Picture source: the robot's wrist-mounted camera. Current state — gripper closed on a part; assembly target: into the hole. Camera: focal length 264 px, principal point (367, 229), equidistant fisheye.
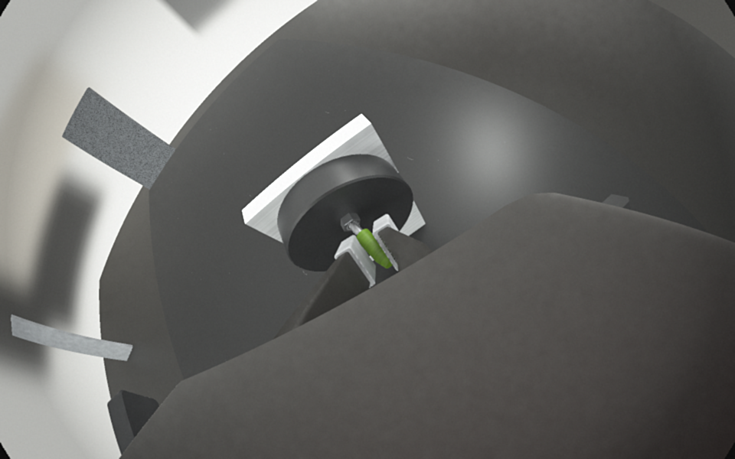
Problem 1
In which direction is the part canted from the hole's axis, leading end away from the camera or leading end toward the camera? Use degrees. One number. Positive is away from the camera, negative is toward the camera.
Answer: 2.5
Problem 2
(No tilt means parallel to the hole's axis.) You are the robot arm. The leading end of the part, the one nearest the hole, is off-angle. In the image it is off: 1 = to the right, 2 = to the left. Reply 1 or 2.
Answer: 2
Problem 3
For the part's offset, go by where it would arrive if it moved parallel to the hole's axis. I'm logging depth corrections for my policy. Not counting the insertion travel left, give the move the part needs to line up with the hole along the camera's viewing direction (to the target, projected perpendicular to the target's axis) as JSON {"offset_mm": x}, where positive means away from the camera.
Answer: {"offset_mm": 2.6}
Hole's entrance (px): (352, 225)
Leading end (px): (352, 224)
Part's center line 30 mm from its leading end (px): (382, 256)
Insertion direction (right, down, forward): [-0.45, -0.74, 0.50]
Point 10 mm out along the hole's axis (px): (359, 237)
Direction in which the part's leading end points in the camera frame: [-0.60, -0.61, 0.52]
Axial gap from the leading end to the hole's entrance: 0.5 mm
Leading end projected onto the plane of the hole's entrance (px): (351, 223)
